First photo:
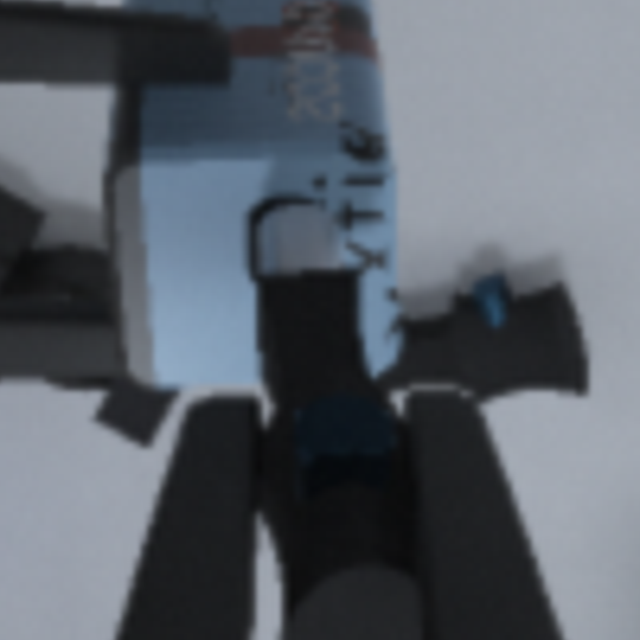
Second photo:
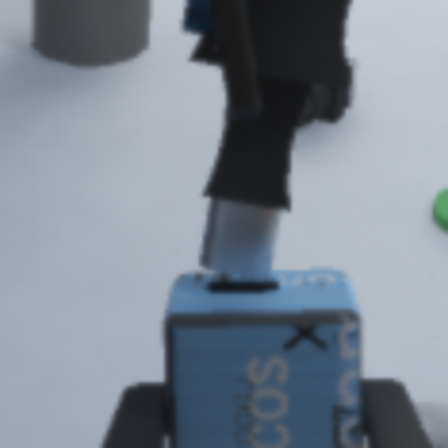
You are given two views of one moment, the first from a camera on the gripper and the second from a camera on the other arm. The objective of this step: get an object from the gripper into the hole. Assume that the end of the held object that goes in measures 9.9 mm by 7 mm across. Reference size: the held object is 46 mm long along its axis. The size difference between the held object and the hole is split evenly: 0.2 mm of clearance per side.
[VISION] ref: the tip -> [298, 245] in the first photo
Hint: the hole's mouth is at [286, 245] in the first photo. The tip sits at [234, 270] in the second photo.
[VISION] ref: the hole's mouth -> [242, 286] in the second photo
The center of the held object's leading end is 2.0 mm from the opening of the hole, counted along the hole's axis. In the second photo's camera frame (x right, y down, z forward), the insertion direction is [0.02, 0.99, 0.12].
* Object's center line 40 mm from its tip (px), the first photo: [353, 601]
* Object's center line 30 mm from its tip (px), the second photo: [272, 54]
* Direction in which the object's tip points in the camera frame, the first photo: [-0.11, -0.58, 0.81]

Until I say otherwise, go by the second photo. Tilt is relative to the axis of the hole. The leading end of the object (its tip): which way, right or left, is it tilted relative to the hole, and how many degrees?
Left, 11°

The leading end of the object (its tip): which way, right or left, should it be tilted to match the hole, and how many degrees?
Right, 11°
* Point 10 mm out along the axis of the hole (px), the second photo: [241, 214]
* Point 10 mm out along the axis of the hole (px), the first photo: [289, 305]

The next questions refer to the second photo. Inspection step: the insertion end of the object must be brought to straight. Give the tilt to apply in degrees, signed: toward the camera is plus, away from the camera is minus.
-4°

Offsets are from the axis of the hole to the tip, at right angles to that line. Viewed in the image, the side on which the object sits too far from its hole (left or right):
Left
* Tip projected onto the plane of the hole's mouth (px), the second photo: [234, 284]
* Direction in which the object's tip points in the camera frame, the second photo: [-0.17, 0.98, 0.05]
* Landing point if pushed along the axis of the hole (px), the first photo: [297, 234]
